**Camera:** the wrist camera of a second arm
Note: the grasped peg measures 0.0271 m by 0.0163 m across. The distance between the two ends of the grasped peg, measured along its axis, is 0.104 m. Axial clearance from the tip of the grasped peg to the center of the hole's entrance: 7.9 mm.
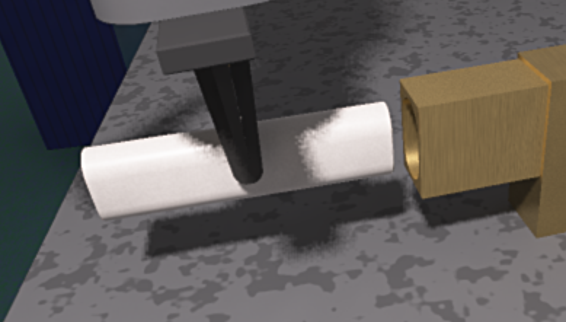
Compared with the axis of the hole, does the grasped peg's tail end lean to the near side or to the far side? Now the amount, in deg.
2 degrees to the far side
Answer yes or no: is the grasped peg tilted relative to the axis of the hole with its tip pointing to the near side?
Yes
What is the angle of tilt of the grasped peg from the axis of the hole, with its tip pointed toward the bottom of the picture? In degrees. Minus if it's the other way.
1
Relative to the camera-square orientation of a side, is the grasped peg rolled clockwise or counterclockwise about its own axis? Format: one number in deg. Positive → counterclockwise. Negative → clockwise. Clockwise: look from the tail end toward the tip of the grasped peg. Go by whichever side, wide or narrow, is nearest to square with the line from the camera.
-28
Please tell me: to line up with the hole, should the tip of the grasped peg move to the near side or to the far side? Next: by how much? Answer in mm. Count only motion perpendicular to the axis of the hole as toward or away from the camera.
Can't tell exactly from this view: somewhere between 6.0 mm to the near side and 5.0 mm to the far side. A closer look or another angle would help.
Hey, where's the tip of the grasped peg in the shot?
(388, 138)
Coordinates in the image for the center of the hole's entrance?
(410, 139)
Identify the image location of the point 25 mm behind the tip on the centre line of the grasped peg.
(320, 149)
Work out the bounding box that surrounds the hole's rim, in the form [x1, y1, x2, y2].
[402, 97, 418, 179]
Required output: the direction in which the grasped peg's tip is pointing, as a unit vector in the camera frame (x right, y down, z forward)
[0.98, -0.17, 0.09]
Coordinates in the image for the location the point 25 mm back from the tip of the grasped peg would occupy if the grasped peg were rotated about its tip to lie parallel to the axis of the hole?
(320, 150)
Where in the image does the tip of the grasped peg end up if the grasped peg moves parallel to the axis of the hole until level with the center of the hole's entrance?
(409, 134)
